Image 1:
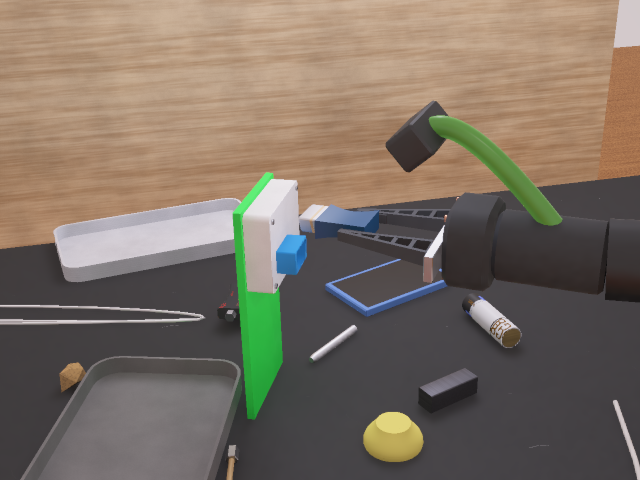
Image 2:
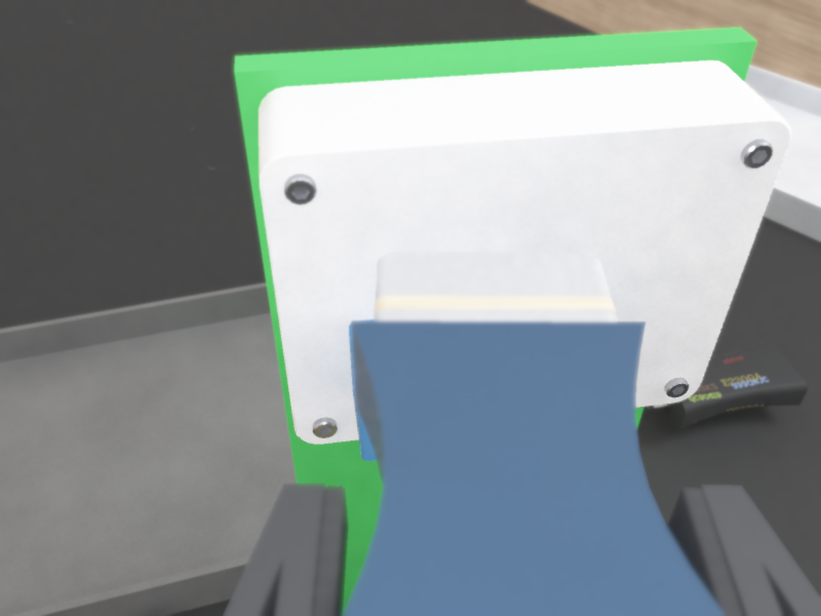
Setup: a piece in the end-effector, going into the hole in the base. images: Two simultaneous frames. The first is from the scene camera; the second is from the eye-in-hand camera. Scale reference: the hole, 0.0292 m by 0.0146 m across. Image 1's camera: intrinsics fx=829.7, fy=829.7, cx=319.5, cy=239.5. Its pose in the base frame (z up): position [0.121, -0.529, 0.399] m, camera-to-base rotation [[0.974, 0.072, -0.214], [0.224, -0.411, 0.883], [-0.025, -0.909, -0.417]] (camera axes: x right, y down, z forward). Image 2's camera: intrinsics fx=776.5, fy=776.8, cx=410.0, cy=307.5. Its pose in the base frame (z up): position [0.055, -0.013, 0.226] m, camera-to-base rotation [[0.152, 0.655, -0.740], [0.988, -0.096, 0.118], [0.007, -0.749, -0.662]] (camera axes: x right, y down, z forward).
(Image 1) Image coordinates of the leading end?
[305, 218]
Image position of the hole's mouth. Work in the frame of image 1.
[301, 255]
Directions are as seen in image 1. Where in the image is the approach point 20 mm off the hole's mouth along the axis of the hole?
[327, 257]
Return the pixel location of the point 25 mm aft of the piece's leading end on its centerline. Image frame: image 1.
[337, 223]
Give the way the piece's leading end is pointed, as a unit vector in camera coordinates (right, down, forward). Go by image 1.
[-0.93, -0.13, 0.35]
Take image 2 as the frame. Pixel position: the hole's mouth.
[462, 416]
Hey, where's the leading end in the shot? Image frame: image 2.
[485, 290]
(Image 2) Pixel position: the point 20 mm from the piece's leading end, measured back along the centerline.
[498, 407]
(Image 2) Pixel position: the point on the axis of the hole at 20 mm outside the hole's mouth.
[491, 525]
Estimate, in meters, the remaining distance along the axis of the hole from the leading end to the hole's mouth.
0.004 m
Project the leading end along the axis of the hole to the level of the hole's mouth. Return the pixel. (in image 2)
[478, 271]
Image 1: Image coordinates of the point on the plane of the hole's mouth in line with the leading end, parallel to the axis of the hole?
[300, 218]
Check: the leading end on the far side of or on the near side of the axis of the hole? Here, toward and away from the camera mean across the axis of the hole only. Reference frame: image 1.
near side
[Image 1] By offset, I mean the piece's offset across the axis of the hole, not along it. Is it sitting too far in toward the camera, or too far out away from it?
Too far in toward the camera
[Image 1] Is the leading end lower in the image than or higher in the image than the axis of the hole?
higher
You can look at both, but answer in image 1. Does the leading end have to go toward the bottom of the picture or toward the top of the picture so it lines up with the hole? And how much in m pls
0.027 m down
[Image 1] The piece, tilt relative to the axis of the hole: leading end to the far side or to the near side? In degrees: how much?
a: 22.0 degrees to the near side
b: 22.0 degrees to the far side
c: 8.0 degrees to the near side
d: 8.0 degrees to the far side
d
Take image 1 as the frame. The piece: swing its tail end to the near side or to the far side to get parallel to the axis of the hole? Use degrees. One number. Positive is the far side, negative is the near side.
8.0
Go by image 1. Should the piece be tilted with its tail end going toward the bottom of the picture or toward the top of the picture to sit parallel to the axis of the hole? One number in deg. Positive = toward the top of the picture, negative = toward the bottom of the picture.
3.6
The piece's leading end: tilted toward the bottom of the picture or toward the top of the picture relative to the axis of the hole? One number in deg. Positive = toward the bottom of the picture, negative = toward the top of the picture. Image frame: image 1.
-3.6
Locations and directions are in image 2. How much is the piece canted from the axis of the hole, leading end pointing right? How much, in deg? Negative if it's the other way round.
8.4
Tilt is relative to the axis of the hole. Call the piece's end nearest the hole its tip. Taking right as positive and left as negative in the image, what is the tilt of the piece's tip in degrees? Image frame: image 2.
8.4°
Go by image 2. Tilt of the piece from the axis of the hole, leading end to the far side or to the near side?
far side
